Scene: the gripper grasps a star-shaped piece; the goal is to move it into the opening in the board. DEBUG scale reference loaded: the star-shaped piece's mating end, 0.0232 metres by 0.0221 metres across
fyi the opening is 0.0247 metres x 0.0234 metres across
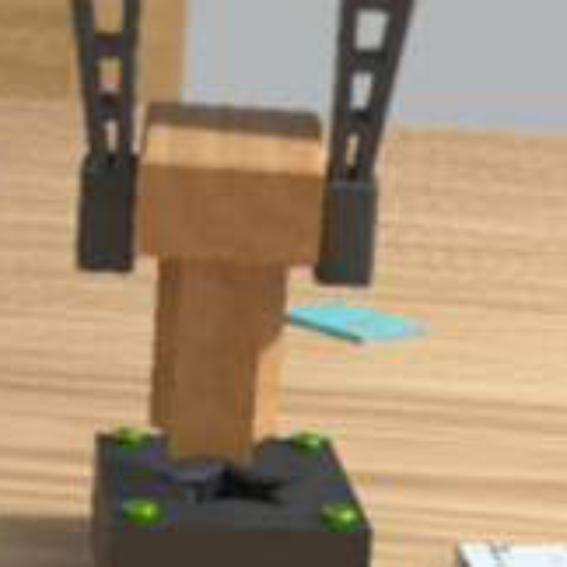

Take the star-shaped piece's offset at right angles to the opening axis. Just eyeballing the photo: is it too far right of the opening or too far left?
It's too far left.
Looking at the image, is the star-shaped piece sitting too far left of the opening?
Yes
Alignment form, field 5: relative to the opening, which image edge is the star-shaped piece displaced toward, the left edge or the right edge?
Left edge
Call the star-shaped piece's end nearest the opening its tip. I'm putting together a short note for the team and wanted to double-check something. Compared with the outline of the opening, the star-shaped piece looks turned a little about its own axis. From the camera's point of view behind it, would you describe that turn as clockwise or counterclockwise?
Clockwise
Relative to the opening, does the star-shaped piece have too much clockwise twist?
Yes.
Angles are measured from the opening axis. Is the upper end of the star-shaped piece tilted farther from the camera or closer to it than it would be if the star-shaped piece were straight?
closer
